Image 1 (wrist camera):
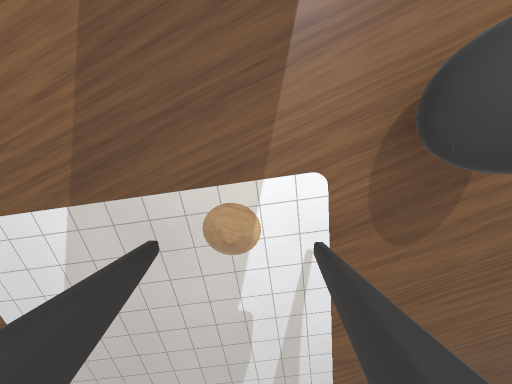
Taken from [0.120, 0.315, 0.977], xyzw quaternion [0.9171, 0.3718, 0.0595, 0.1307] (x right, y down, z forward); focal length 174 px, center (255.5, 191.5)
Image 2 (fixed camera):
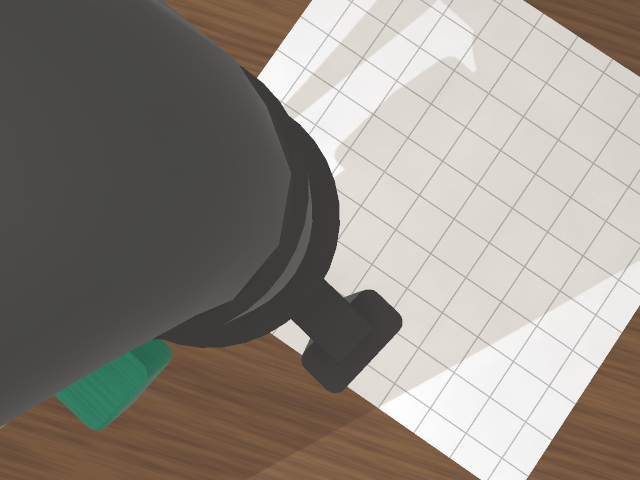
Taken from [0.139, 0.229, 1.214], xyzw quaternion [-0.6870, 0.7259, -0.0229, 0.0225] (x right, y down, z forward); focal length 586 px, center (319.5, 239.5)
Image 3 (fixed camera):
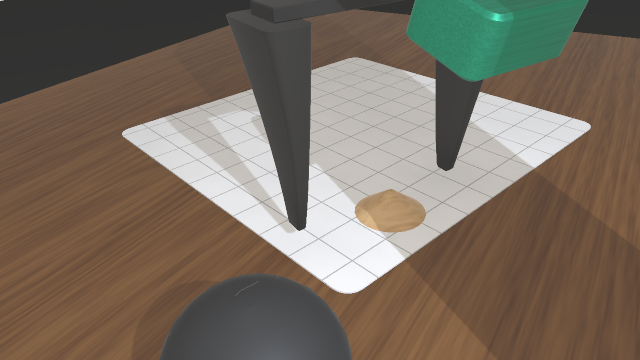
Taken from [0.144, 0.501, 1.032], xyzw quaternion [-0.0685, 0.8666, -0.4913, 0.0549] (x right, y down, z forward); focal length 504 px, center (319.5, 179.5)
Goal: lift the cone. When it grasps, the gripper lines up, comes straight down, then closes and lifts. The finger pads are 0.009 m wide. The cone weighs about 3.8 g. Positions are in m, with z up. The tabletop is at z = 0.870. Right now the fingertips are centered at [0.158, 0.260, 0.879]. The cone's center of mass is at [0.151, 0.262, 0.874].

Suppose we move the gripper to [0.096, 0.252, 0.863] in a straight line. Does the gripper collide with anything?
Yes
